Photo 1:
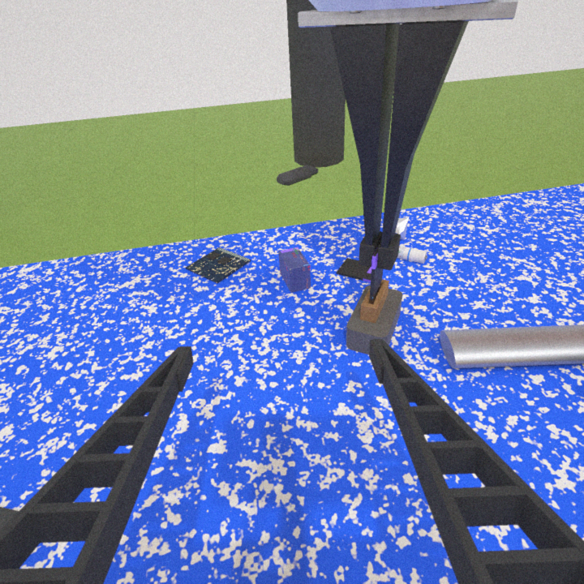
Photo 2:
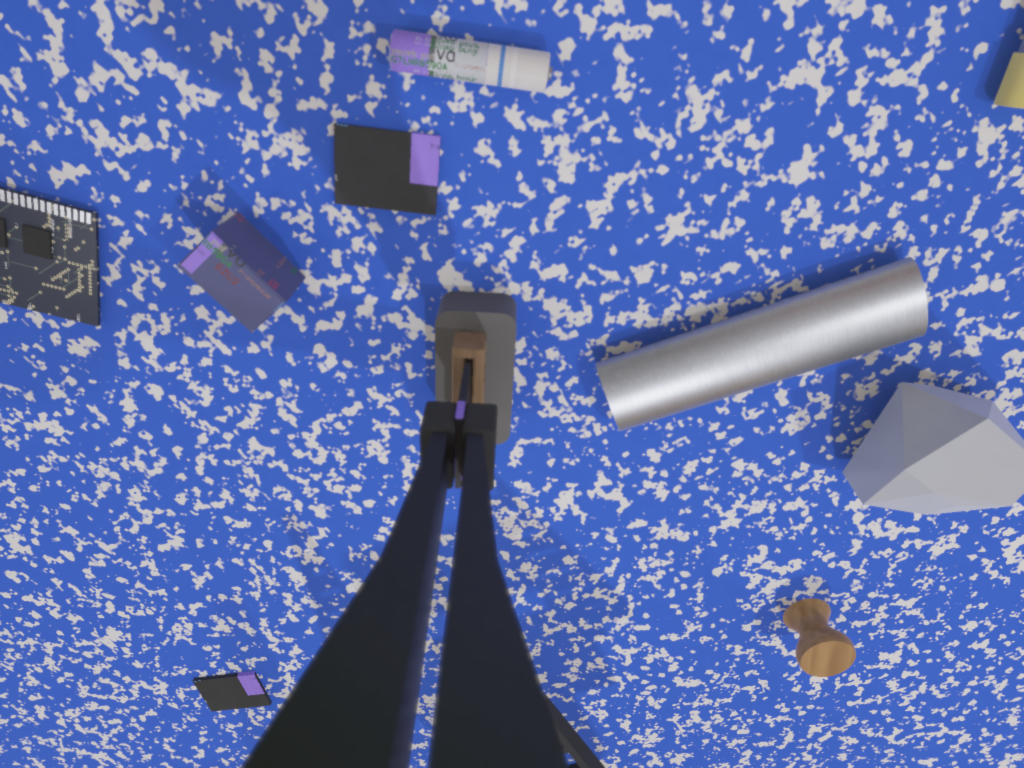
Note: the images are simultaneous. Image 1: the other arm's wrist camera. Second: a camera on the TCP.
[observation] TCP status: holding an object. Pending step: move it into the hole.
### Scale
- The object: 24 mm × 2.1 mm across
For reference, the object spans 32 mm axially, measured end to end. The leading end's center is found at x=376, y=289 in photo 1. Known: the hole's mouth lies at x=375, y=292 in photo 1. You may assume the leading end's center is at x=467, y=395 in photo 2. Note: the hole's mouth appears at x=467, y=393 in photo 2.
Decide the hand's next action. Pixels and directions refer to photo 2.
It's lined up and straight, so guide it straight in.
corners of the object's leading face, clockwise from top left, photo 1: x=379, y=279, x=382, y=279, x=372, y=300, x=369, y=300
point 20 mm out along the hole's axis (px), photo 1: x=377, y=266
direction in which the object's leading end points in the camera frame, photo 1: [0.06, 0.81, 0.58]
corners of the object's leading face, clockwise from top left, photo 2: x=464, y=362, x=471, y=362, x=469, y=427, x=463, y=427
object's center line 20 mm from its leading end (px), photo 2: x=462, y=430
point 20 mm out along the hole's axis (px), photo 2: x=462, y=427
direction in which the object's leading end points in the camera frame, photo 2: [0.01, -0.49, 0.87]
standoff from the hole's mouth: 1.8 mm
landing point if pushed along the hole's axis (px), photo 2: x=467, y=392
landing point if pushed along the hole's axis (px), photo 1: x=375, y=291
